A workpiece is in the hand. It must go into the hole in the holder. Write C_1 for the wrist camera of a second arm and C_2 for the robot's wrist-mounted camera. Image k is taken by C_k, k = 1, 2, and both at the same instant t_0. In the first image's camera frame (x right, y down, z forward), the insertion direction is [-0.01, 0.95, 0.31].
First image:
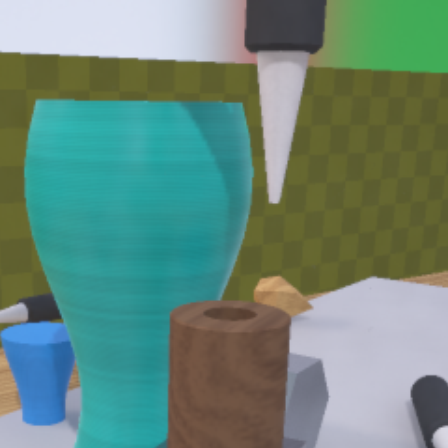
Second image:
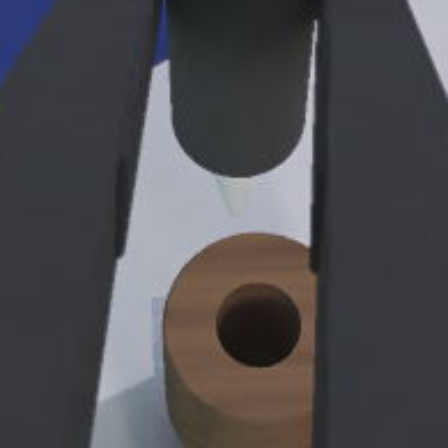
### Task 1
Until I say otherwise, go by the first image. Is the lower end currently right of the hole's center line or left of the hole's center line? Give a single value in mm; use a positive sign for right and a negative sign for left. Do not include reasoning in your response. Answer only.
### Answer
6.9
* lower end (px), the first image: (274, 202)
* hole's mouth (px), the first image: (230, 313)
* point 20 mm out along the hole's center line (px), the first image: (234, 204)
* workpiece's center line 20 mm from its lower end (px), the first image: (281, 82)
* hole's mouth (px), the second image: (258, 324)
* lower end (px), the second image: (236, 208)
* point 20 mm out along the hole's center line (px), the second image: (263, 267)
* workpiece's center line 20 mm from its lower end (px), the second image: (237, 137)
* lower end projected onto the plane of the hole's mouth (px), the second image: (233, 271)
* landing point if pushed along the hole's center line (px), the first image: (267, 315)
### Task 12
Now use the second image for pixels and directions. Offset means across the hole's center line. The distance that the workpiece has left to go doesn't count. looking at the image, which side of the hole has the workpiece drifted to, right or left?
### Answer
left
